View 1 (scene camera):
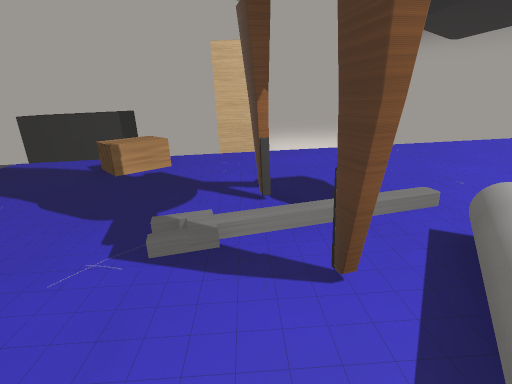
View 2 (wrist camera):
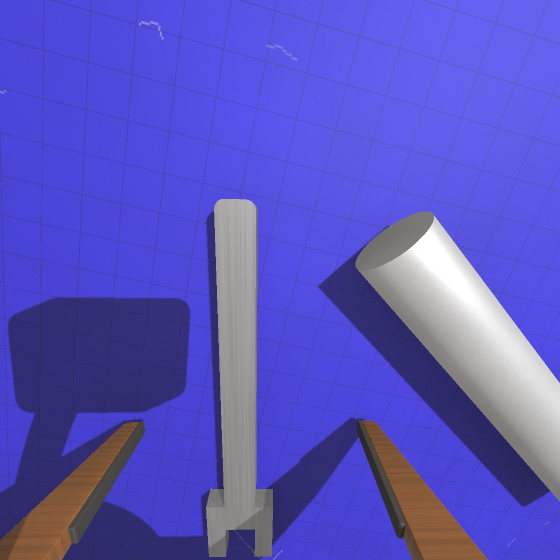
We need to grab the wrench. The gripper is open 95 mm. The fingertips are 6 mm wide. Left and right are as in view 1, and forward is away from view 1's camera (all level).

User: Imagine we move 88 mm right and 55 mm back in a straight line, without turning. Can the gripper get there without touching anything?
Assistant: No
